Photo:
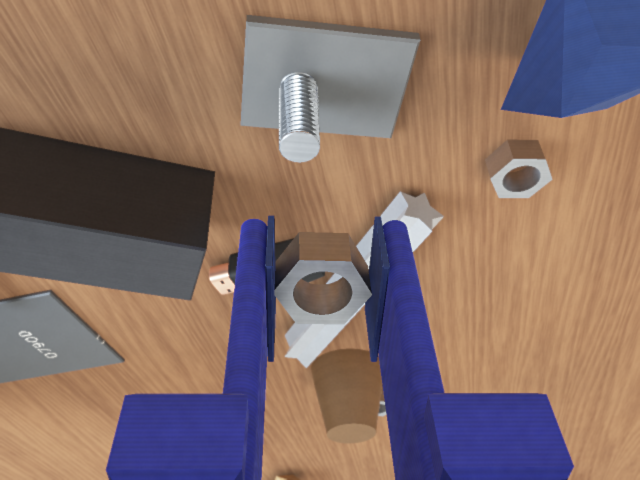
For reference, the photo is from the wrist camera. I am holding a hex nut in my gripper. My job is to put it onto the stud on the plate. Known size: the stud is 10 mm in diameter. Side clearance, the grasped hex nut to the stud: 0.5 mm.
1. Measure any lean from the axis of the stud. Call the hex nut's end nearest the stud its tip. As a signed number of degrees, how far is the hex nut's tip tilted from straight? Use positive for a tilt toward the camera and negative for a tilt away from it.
-12°
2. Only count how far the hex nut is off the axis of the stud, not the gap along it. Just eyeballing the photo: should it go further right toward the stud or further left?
It should go further left.
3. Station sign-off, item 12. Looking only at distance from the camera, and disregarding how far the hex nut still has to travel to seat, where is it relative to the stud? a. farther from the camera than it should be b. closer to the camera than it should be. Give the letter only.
b
